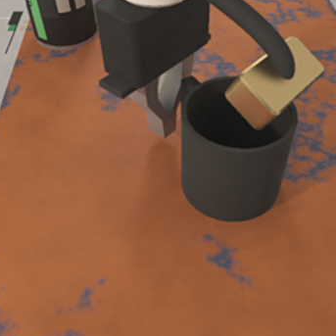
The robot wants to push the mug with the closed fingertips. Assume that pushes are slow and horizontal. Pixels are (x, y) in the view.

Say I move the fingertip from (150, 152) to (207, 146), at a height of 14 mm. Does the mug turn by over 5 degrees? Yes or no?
Yes
